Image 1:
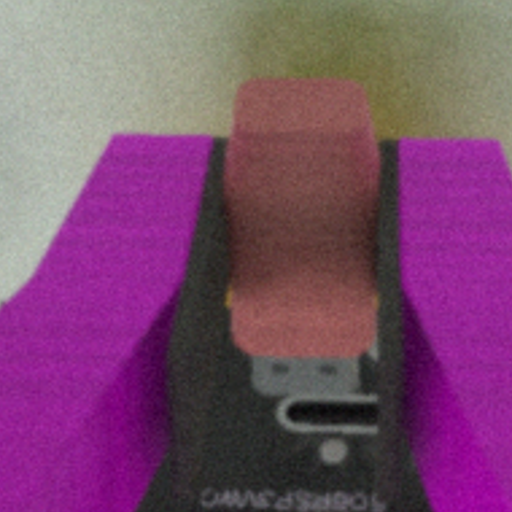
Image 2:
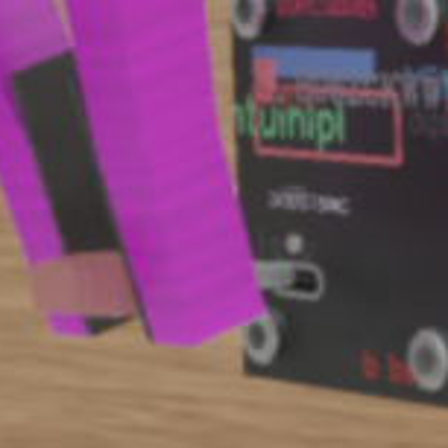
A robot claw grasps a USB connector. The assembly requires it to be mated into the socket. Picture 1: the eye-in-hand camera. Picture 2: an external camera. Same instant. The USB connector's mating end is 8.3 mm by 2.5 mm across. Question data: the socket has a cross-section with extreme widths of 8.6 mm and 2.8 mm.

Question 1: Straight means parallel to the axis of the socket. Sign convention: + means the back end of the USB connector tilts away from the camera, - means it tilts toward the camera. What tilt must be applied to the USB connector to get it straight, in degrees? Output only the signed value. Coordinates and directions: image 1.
+3
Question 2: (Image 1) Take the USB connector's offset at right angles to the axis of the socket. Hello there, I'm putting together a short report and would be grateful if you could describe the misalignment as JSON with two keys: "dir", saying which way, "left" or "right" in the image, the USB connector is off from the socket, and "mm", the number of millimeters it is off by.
{"dir": "left", "mm": 2.4}
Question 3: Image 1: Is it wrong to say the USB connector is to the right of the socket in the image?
Yes
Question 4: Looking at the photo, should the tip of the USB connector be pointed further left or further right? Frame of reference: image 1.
It should be pointed further right.
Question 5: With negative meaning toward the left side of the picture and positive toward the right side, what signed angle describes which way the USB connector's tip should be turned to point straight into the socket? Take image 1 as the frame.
+2°
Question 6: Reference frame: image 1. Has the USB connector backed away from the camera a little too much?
No
